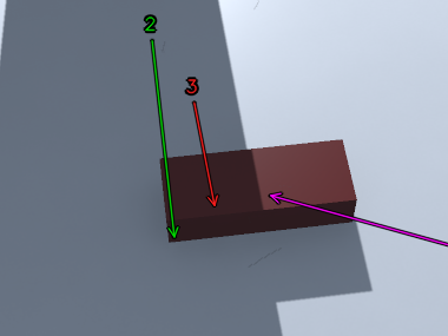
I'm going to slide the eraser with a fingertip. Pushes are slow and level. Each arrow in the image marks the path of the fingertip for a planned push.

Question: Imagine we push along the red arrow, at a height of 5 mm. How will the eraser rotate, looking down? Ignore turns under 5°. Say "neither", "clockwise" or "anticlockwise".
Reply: anticlockwise
